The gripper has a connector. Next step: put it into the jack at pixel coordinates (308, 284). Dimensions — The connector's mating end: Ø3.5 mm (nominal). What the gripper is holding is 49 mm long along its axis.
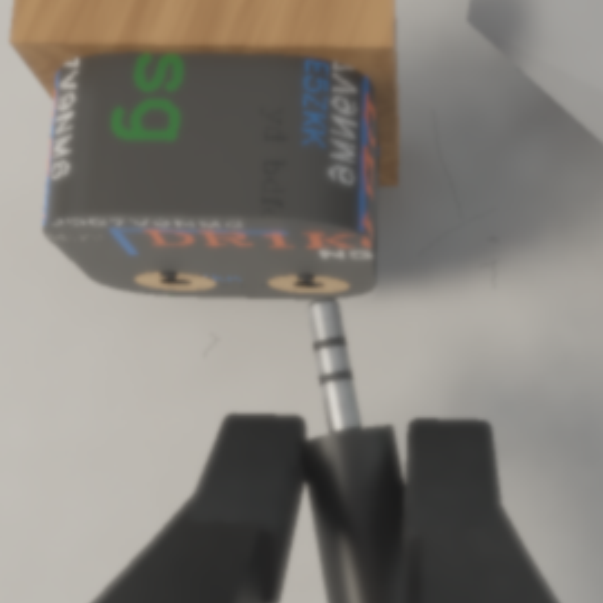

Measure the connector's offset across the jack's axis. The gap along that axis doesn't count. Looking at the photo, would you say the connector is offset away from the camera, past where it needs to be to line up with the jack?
No

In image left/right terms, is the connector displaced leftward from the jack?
No

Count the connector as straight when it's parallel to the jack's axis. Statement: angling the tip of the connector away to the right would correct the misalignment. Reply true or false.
true

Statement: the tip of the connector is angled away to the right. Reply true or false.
false

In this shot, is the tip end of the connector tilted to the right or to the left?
It's tilted to the left.
